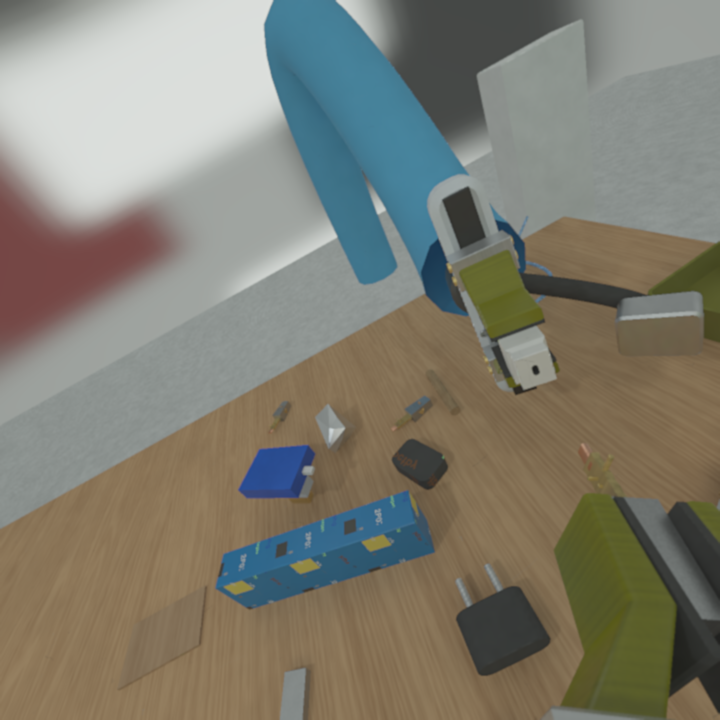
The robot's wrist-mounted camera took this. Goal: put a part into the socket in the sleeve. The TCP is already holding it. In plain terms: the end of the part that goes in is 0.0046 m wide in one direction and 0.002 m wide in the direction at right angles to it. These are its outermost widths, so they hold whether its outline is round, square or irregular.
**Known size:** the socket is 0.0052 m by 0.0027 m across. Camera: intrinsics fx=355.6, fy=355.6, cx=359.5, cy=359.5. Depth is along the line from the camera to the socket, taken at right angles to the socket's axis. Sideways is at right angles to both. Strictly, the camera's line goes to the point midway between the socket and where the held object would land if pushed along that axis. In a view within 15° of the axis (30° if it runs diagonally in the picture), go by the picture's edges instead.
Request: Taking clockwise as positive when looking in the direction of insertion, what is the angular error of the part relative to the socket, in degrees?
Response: 26.6°
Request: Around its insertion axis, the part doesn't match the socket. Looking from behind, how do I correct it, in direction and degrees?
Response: Counter-clockwise by 26.6°
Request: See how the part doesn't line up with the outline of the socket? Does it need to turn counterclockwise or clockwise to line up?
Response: counterclockwise
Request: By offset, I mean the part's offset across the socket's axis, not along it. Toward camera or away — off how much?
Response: 3.3 mm toward the camera.
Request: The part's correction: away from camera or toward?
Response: Away from the camera.
